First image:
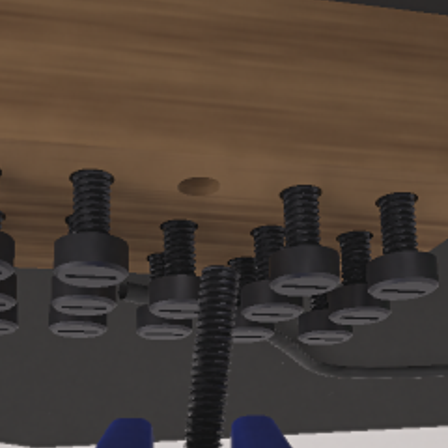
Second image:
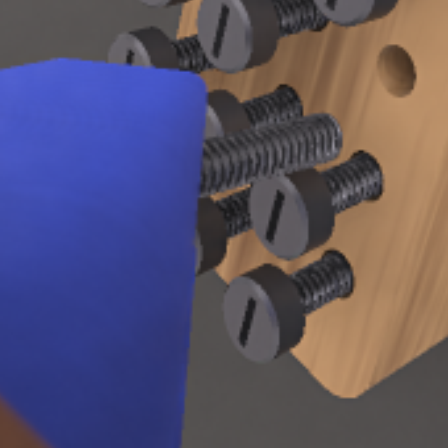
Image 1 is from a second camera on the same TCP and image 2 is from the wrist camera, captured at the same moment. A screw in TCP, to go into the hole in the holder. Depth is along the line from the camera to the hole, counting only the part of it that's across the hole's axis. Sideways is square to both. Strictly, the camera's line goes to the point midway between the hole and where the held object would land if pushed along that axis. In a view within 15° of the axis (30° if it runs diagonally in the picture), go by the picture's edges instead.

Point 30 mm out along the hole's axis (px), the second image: (209, 136)
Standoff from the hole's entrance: 1.6 cm
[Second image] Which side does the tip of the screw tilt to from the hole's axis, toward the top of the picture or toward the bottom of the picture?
Down
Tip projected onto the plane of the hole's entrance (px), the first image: (218, 175)
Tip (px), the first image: (220, 271)
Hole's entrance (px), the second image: (396, 70)
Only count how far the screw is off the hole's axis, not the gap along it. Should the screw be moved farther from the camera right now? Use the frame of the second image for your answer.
Yes
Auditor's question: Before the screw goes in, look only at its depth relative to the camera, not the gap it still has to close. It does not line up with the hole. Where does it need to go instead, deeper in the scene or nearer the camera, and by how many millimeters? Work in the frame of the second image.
Deeper in the scene, 1 mm
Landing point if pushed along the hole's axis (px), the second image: (414, 101)
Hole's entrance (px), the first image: (199, 186)
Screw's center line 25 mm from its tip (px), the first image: (204, 433)
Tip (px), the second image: (326, 136)
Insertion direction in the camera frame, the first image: [-0.02, -0.98, 0.19]
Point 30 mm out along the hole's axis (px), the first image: (203, 369)
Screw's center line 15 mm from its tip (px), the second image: (228, 161)
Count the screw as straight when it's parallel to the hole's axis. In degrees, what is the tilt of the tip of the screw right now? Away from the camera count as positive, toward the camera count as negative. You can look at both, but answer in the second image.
+5°
